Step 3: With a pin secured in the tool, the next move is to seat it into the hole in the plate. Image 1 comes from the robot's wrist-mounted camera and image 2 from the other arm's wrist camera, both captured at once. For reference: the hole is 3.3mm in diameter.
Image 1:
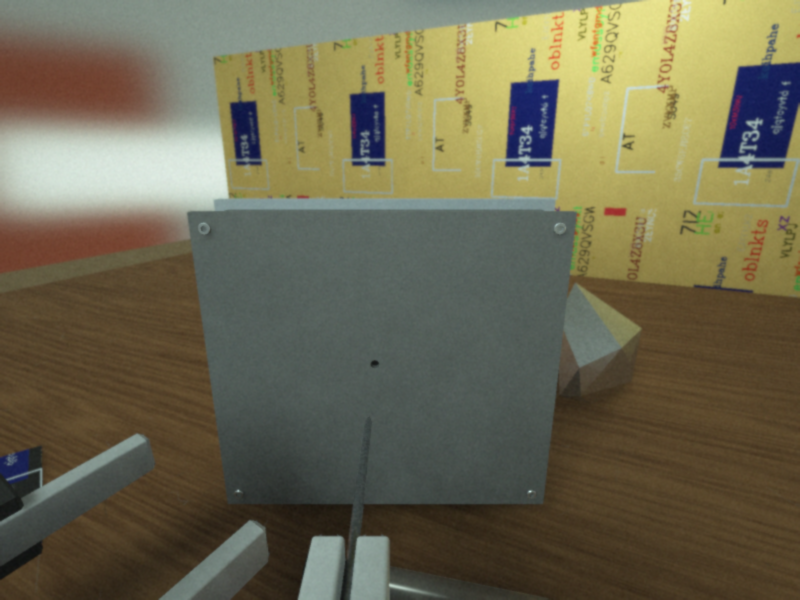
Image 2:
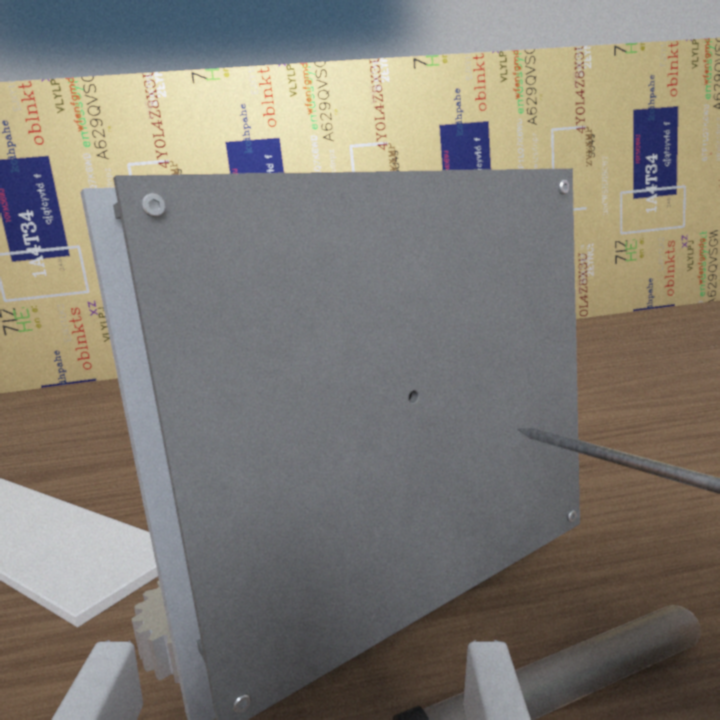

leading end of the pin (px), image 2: (517, 429)
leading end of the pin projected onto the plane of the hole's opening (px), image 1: (375, 366)
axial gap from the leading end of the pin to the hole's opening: 34 mm
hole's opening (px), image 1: (375, 364)
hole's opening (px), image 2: (413, 396)
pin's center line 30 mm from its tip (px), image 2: (665, 470)
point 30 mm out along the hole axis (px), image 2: (502, 421)
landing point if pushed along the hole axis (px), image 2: (414, 400)
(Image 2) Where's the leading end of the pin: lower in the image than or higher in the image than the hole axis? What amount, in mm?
lower, 1 mm
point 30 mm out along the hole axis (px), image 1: (369, 407)
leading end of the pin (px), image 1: (369, 416)
